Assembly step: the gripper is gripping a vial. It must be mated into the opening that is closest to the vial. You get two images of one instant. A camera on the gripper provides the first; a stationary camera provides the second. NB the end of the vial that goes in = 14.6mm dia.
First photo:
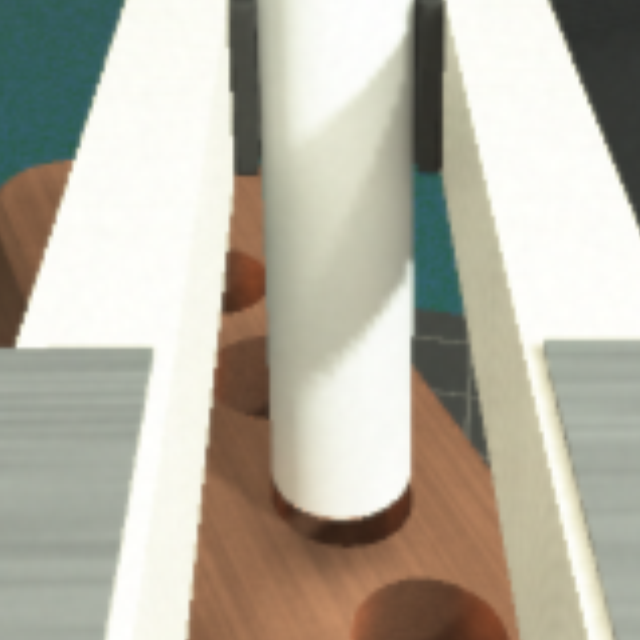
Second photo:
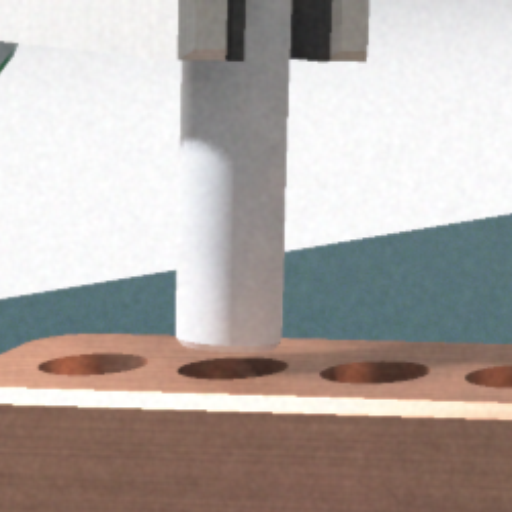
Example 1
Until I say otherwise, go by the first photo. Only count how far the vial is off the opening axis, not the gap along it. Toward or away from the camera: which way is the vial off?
Toward the camera

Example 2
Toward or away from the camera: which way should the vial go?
Away from the camera

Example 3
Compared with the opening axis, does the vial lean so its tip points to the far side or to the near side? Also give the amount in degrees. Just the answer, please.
2° to the near side

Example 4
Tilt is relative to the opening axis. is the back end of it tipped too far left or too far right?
left

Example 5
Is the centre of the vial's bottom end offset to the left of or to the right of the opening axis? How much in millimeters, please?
0.2 mm left

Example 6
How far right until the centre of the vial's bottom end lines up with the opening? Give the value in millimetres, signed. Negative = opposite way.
0.2

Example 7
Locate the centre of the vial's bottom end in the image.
[341, 476]

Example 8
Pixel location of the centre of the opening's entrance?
[341, 493]

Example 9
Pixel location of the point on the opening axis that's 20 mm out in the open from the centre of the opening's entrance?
[357, 345]

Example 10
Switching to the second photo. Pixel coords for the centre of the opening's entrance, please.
[232, 368]

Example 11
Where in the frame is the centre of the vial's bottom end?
[228, 344]

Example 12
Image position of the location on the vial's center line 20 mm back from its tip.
[232, 201]

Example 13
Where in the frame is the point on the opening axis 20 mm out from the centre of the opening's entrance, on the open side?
[223, 225]

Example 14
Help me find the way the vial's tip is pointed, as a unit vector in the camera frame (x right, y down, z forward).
[-0.07, 0.97, 0.24]

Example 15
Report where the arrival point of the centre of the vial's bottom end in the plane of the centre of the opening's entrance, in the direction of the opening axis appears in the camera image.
[230, 367]

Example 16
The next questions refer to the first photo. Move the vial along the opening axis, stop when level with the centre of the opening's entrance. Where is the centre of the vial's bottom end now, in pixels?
[339, 499]
